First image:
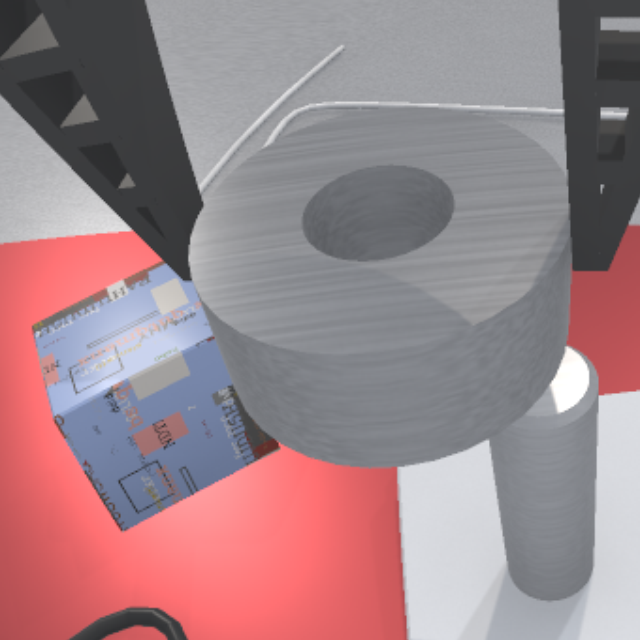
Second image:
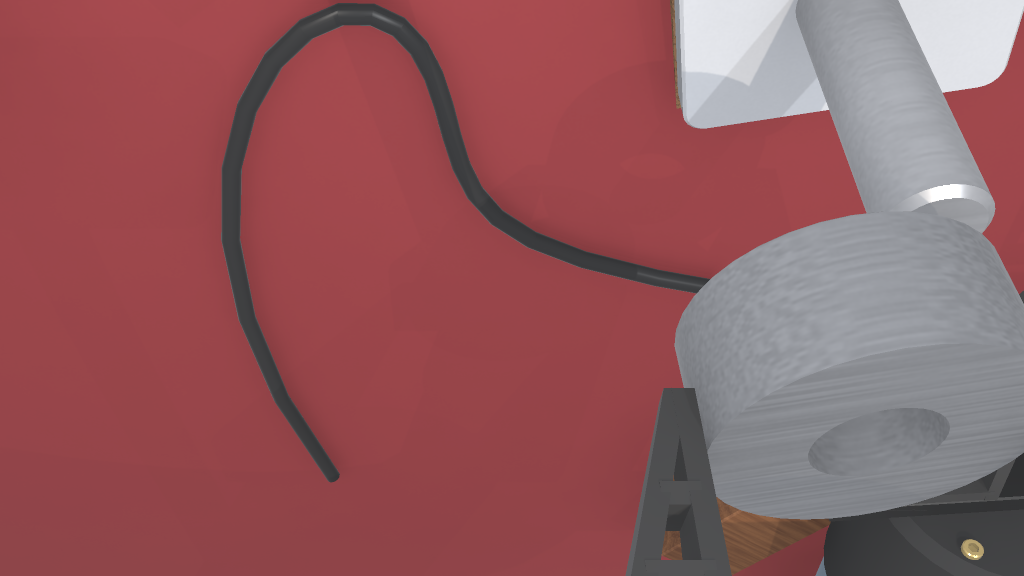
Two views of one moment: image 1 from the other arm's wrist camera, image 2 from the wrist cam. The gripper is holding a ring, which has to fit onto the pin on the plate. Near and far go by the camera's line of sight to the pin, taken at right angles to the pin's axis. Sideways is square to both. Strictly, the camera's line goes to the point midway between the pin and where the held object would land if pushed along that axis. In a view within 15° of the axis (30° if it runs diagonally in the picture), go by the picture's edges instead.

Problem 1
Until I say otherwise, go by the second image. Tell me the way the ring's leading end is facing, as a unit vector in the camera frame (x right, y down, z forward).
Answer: [-0.08, -0.79, 0.61]
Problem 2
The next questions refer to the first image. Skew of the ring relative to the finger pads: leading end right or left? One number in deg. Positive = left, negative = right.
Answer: 4
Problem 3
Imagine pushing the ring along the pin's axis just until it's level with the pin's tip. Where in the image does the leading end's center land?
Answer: (411, 392)
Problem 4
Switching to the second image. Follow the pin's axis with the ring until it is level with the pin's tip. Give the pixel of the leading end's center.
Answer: (811, 246)
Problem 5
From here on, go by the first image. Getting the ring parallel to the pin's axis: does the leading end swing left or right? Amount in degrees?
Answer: 2 degrees right
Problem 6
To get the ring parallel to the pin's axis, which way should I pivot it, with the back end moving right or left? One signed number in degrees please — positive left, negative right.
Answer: 2
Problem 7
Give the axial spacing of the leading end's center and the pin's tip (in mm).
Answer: 14.2
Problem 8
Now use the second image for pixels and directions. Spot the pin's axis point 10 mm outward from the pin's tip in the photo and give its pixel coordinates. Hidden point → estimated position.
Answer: (958, 280)
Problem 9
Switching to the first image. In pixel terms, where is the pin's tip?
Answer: (539, 377)
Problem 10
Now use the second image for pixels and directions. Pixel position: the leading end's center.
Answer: (833, 318)
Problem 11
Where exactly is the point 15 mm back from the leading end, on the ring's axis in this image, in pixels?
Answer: (863, 404)
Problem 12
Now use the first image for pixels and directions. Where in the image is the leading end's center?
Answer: (396, 328)
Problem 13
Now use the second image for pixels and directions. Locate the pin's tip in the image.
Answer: (937, 230)
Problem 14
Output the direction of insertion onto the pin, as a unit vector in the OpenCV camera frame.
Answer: [-0.04, -0.79, 0.61]
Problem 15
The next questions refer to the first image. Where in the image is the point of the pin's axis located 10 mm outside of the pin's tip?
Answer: (537, 332)
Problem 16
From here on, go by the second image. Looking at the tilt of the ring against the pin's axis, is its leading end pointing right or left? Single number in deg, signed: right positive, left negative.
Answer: -2
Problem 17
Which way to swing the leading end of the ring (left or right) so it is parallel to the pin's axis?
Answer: right
